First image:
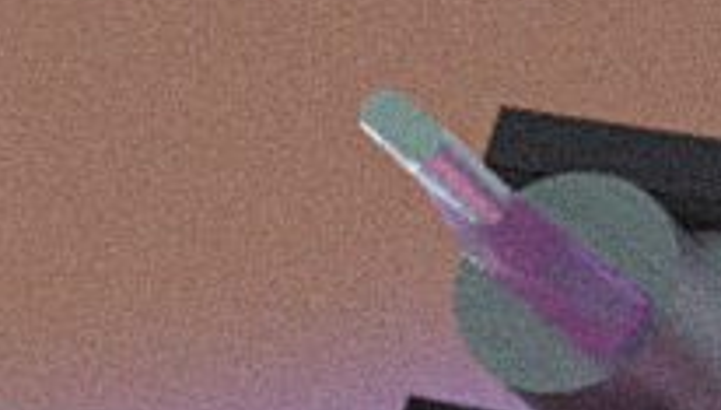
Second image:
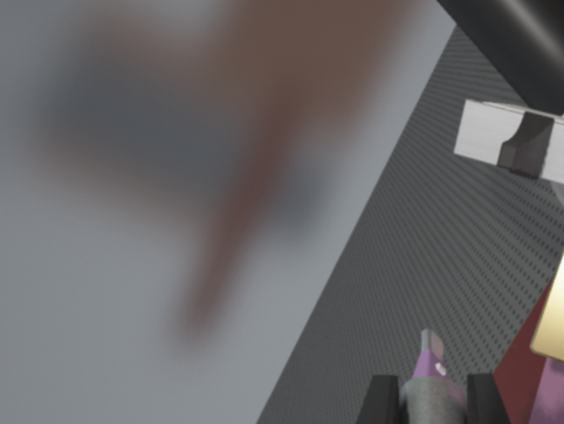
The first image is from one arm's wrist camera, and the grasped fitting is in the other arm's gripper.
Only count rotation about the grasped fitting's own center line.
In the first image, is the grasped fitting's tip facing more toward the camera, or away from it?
Toward
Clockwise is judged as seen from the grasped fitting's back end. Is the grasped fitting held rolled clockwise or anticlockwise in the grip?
Anticlockwise
